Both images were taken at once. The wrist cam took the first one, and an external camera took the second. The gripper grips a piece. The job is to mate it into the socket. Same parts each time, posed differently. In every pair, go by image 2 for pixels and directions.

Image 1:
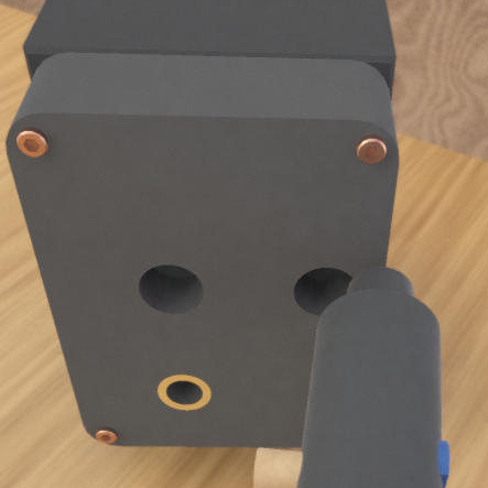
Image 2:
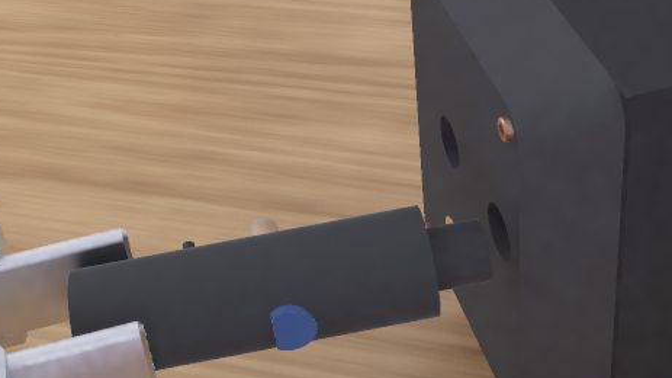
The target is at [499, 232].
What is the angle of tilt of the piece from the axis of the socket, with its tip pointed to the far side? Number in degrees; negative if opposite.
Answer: -5
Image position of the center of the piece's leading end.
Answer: [484, 249]
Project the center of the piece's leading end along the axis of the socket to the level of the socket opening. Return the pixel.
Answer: [516, 241]

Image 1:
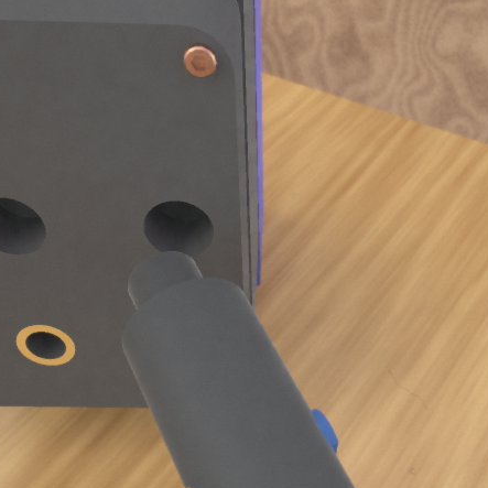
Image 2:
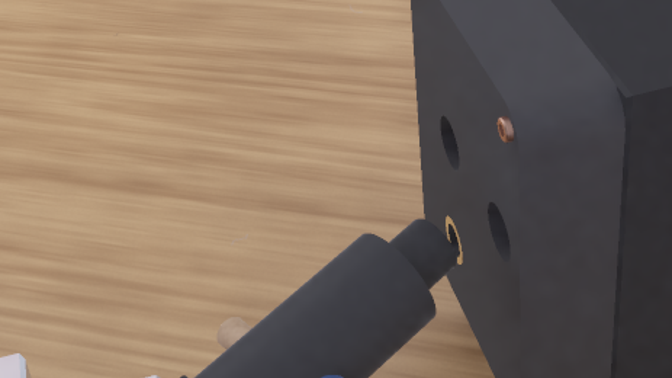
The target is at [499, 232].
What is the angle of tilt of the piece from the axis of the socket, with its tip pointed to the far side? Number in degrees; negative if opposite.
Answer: 13
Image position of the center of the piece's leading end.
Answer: [436, 241]
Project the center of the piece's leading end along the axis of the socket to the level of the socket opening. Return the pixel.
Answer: [496, 226]
